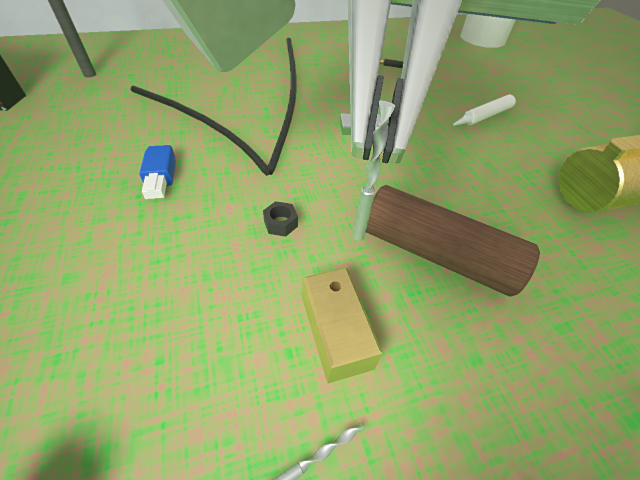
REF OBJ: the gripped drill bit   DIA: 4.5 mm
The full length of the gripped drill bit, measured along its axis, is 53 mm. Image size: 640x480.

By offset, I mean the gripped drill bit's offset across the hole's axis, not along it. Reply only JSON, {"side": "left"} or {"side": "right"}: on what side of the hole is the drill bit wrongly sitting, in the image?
{"side": "right"}

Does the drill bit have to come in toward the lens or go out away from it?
out
